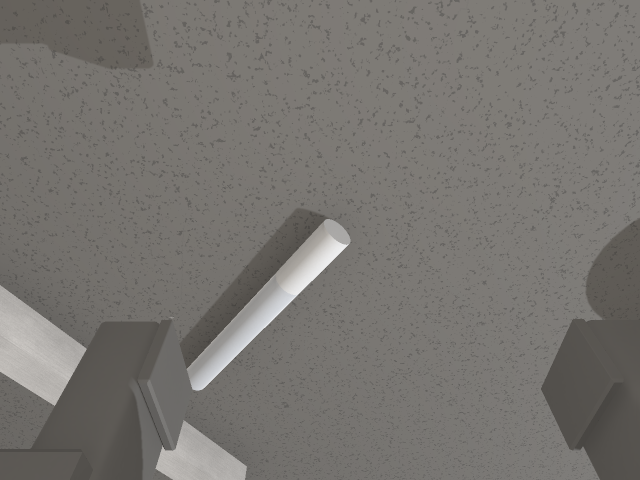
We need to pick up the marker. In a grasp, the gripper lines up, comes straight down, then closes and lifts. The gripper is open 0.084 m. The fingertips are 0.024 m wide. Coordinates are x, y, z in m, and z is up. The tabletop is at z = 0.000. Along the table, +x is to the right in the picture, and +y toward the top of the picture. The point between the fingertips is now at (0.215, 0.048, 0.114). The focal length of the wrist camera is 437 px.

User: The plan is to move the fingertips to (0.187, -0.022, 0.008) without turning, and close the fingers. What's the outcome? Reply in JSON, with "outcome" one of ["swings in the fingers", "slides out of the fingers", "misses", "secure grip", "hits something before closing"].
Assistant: {"outcome": "secure grip"}

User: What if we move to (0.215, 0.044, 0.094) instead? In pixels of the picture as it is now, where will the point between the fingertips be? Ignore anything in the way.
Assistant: (361, 304)

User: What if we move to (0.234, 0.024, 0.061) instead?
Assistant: (405, 282)

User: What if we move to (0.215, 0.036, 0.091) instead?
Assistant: (362, 315)

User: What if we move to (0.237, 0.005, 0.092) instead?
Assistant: (423, 389)

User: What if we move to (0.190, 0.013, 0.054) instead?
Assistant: (285, 290)

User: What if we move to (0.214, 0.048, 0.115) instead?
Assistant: (367, 359)

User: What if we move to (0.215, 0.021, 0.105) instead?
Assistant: (359, 392)
